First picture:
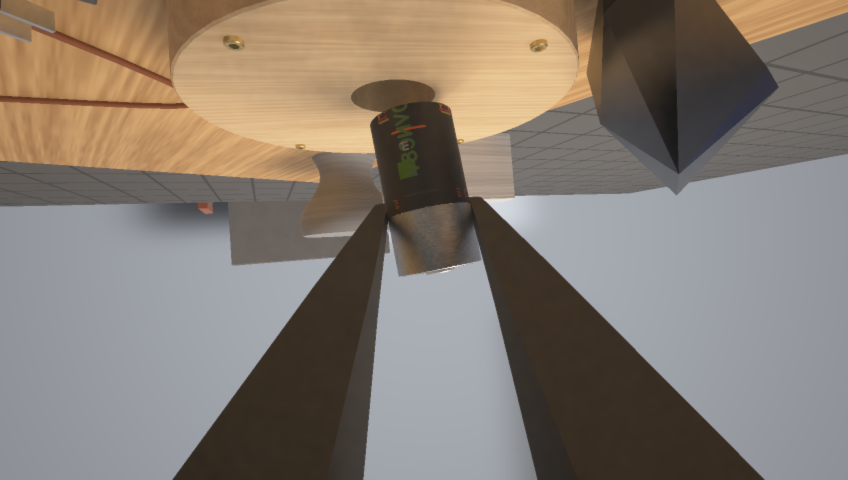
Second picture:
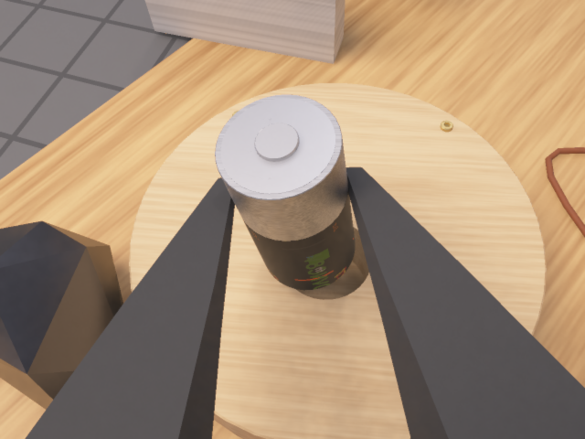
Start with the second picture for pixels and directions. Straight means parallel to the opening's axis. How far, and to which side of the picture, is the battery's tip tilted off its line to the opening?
7° to the right
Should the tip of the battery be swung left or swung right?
It should be swung left.
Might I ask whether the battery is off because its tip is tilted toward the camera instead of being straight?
No
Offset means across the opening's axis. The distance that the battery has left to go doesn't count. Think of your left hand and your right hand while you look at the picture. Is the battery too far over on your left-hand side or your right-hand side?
It's too far over on the left-hand side.
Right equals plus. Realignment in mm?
6.2 mm
